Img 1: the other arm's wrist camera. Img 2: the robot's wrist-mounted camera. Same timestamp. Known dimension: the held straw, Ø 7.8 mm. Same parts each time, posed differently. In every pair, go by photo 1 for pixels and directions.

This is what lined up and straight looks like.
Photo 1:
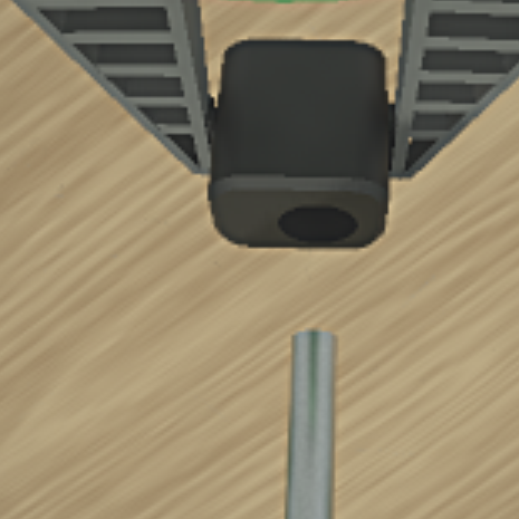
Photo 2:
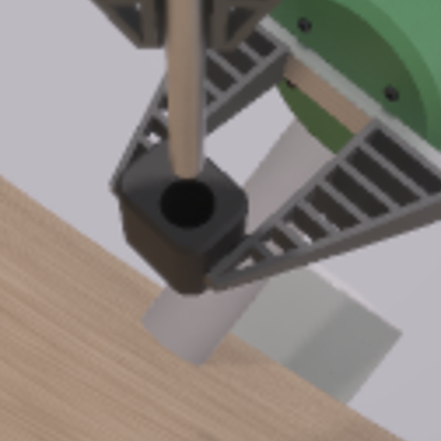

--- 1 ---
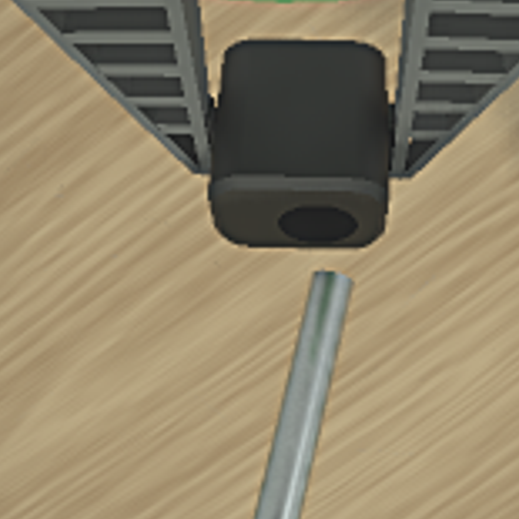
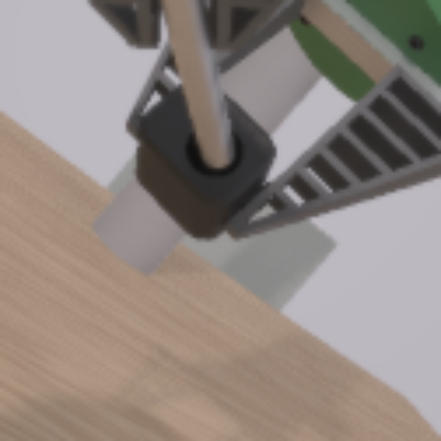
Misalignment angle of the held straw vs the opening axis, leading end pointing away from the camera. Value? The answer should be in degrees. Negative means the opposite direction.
-6

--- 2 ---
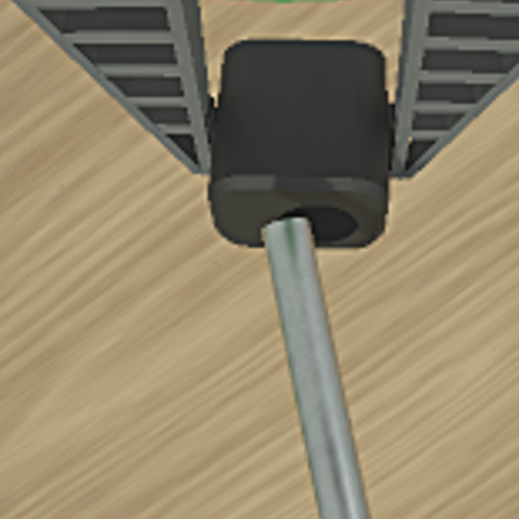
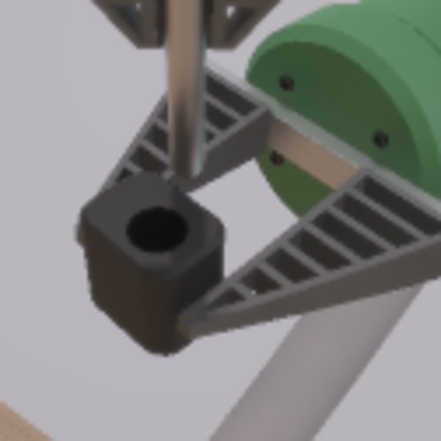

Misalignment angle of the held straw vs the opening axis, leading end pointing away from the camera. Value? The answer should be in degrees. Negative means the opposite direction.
-12

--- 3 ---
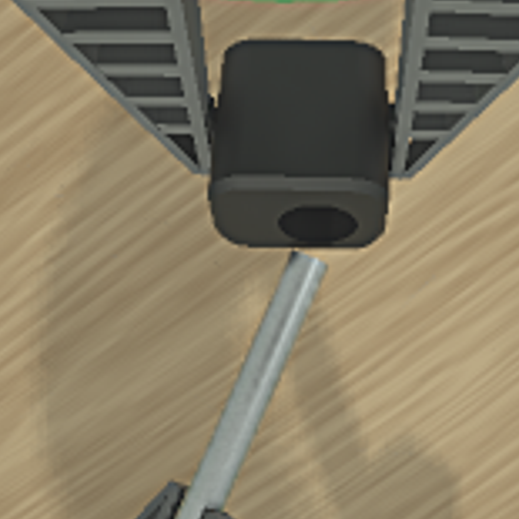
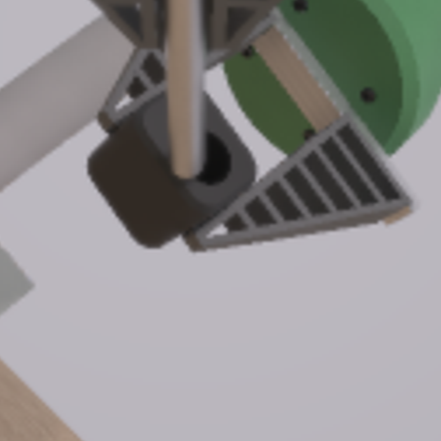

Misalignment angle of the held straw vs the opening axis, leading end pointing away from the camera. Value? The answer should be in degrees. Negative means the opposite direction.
-19

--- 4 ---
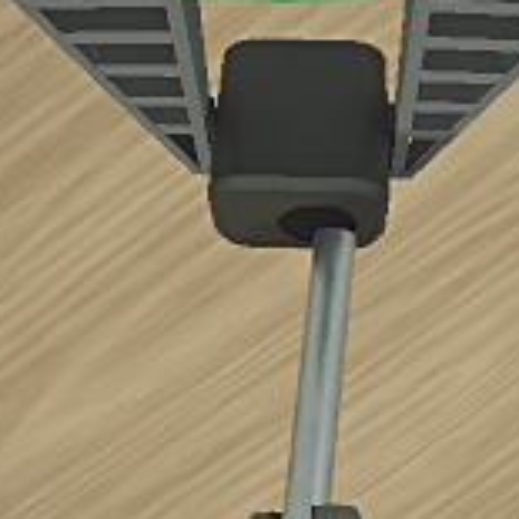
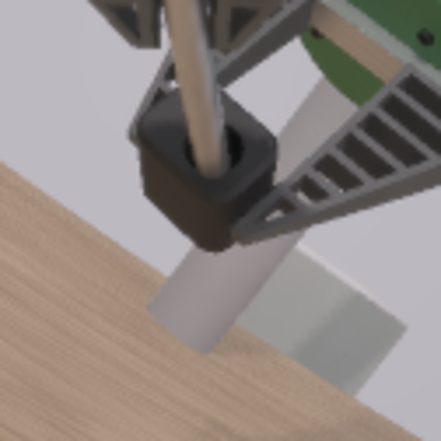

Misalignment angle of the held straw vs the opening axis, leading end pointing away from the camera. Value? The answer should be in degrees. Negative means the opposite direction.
-4

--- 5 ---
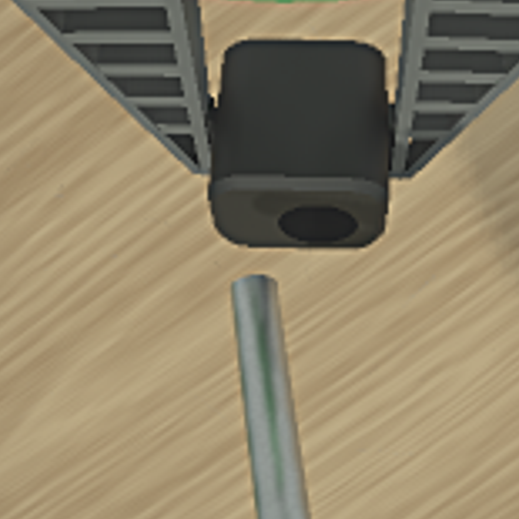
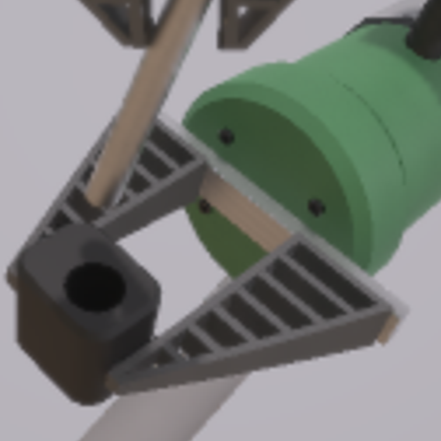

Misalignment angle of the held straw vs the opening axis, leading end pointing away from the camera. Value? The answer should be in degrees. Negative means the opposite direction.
6
